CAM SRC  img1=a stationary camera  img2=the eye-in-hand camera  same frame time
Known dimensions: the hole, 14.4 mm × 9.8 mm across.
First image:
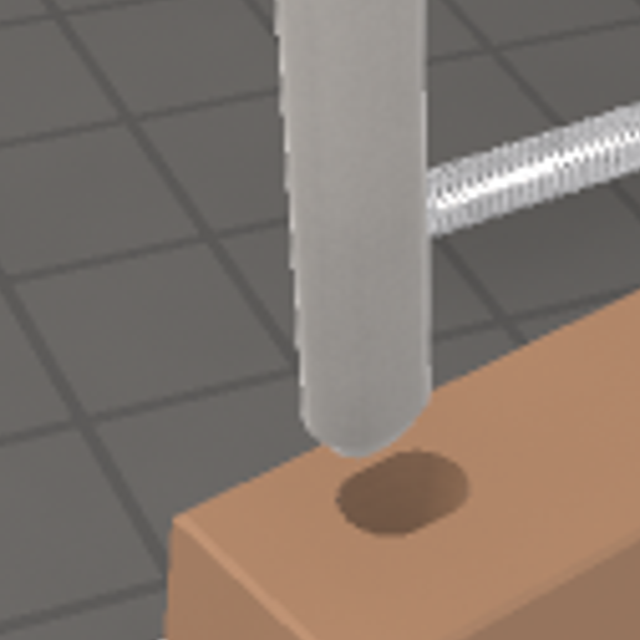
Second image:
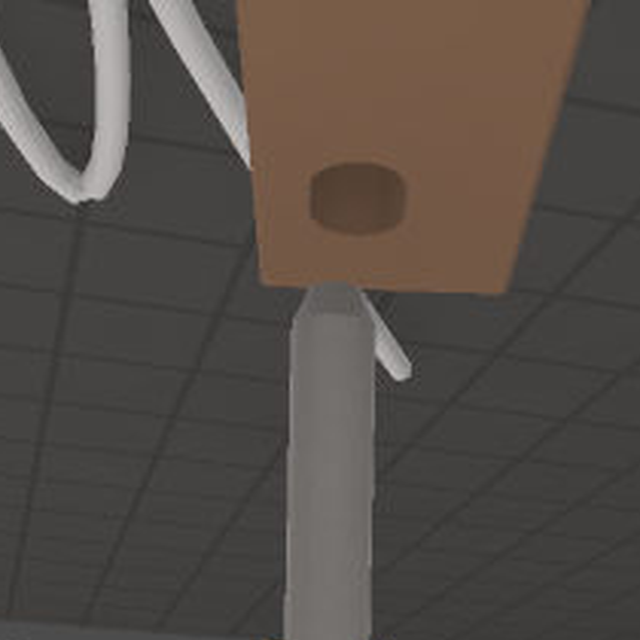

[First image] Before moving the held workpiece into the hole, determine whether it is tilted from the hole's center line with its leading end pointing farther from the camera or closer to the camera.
farther

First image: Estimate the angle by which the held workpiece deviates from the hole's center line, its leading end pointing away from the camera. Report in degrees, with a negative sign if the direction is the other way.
7

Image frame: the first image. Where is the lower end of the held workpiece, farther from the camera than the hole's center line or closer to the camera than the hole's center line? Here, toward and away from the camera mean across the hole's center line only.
closer

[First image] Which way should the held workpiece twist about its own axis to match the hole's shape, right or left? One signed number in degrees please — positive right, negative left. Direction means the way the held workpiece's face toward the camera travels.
3

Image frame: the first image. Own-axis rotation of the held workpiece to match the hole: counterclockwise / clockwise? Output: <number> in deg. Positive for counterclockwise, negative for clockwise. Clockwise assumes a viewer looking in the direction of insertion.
3

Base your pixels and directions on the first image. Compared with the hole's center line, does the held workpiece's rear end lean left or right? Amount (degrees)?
6° left

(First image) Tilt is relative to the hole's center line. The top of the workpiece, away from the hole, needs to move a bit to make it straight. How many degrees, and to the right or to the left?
6° to the right

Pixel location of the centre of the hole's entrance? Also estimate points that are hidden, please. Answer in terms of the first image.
(403, 492)

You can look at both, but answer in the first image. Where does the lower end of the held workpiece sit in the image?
(368, 432)

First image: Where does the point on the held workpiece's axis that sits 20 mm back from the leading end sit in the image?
(362, 282)

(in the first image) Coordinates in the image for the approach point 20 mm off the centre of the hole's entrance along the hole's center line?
(423, 334)

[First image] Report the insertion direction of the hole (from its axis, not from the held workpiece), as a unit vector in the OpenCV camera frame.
[-0.07, 0.82, 0.57]

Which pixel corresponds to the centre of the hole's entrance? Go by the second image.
(357, 200)

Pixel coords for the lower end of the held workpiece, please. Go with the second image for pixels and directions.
(333, 292)

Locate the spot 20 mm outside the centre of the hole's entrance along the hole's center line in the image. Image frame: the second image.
(352, 390)

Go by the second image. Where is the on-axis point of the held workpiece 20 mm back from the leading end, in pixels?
(329, 488)

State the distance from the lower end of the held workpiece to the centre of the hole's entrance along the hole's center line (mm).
8.1

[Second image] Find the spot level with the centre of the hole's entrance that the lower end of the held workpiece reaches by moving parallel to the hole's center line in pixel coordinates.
(336, 218)

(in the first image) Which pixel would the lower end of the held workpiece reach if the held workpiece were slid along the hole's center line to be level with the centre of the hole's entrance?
(361, 494)

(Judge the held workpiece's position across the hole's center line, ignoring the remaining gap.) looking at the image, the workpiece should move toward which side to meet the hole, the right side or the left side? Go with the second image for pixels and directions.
the right side

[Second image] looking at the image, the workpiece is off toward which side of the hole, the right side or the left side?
the left side
